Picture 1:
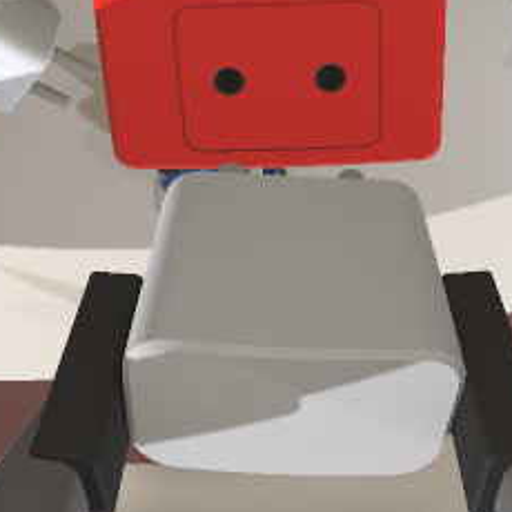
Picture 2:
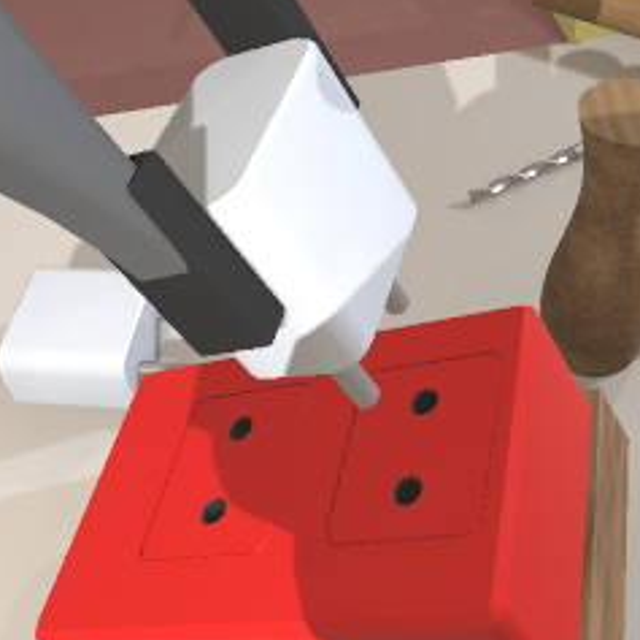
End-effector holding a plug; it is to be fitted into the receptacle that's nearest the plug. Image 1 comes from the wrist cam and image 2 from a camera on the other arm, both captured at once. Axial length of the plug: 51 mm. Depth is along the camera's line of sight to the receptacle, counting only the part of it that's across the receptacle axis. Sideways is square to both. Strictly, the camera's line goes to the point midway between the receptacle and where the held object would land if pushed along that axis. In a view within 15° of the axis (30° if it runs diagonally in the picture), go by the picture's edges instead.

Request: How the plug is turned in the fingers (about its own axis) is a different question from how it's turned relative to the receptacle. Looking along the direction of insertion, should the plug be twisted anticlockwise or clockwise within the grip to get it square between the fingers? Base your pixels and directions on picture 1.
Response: anticlockwise
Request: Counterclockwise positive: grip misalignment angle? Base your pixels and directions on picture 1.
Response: -4°
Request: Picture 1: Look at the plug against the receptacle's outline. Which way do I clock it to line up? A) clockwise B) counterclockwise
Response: B
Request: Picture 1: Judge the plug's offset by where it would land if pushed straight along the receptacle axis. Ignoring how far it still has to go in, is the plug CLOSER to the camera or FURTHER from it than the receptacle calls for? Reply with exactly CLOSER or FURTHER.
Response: FURTHER
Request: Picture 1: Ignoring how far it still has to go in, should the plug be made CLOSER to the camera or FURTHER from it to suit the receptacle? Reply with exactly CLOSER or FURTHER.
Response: CLOSER
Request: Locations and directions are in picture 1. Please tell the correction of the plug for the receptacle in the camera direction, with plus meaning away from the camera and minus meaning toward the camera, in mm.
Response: -5.6 mm
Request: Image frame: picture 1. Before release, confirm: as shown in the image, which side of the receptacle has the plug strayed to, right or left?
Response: Right
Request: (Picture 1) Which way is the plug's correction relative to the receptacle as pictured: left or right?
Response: Left
